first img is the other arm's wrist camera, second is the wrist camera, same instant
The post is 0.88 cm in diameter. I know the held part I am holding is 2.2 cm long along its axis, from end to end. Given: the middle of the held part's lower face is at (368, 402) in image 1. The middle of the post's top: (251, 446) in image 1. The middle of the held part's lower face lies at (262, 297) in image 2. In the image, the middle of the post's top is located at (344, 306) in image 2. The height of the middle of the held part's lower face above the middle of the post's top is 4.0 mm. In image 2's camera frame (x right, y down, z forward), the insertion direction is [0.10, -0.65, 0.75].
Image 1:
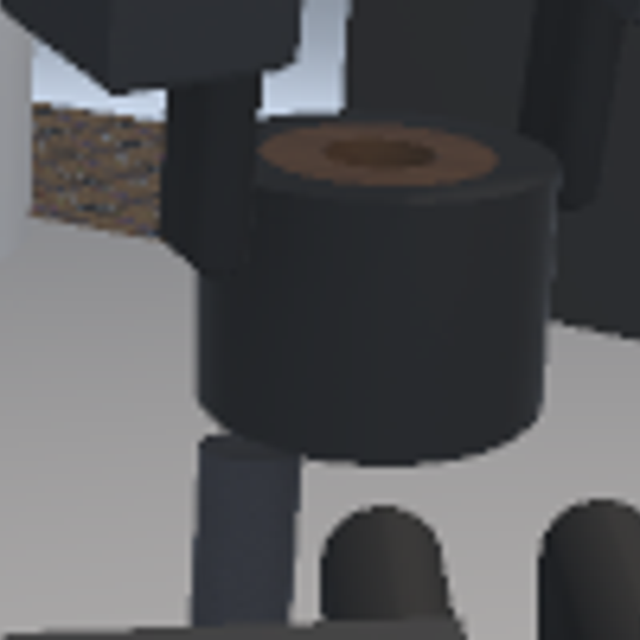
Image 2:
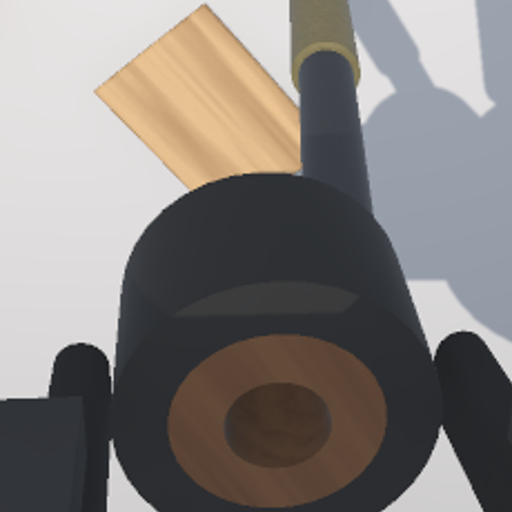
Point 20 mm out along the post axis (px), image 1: (265, 211)
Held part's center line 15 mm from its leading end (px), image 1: (375, 231)
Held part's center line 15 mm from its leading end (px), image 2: (272, 381)
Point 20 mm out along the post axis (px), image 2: (351, 431)
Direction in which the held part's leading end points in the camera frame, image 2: [0.01, -0.60, 0.80]
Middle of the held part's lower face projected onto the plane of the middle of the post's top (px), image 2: (263, 275)
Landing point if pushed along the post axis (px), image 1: (364, 448)
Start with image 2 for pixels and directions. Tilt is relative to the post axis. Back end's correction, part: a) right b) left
b
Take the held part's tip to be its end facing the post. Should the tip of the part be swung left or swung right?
It should be swung right.
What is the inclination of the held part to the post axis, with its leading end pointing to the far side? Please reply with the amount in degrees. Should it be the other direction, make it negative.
3.7
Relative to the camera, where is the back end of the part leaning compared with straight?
Toward the camera
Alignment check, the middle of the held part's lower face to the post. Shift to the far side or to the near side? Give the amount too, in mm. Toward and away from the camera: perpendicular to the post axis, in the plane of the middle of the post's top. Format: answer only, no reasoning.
4.3 mm to the far side
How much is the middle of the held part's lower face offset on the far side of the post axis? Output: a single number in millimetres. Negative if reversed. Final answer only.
-4.3
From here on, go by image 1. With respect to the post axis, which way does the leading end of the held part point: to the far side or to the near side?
Far side
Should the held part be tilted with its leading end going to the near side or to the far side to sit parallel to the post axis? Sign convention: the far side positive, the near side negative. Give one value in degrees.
-6.1
